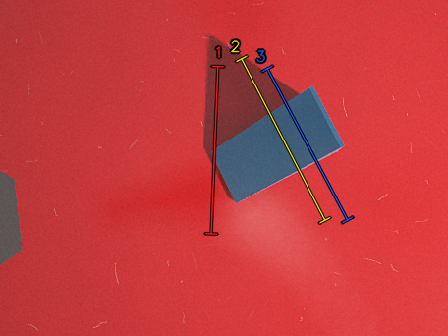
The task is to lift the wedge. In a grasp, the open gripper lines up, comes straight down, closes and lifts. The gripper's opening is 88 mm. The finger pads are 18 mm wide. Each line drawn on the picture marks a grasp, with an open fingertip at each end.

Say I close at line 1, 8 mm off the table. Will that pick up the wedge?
No
